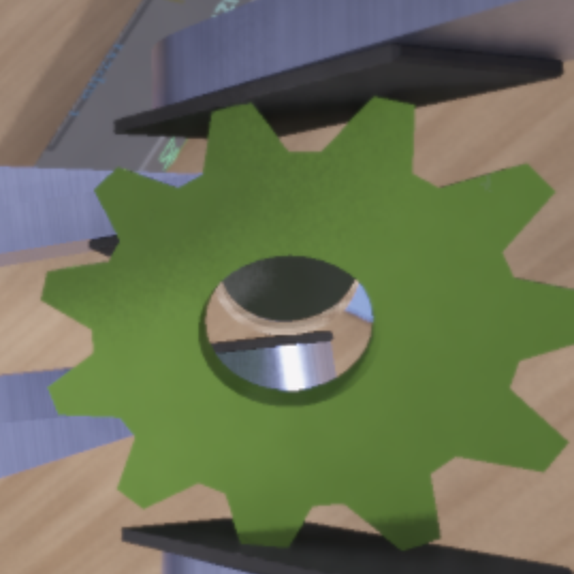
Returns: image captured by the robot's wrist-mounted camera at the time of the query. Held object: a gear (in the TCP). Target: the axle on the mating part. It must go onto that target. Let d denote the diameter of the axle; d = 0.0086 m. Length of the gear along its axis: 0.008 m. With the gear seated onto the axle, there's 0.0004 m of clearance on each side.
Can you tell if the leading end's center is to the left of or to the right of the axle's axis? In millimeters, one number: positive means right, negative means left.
-0.1
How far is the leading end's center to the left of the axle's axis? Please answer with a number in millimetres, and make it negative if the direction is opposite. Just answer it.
0.1
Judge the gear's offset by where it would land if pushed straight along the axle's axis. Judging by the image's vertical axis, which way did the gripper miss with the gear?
Down
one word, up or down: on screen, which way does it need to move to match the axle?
up
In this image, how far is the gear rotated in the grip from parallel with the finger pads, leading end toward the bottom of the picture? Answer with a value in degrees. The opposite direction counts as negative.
-5
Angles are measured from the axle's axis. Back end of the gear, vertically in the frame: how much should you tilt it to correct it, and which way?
5°, up
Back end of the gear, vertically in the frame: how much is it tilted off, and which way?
5°, down
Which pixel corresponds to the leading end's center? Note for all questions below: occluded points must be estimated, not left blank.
(285, 321)
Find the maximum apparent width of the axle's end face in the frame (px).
140 px
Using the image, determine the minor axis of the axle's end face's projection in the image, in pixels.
115 px
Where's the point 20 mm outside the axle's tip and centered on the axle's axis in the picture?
(291, 243)
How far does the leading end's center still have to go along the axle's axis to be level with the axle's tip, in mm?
Can't tell exactly when looking along the axis: probably 4 to 15 mm. A side view would settle it.
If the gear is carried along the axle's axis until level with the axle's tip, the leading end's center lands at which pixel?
(284, 321)
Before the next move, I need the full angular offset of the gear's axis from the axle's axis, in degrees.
5°
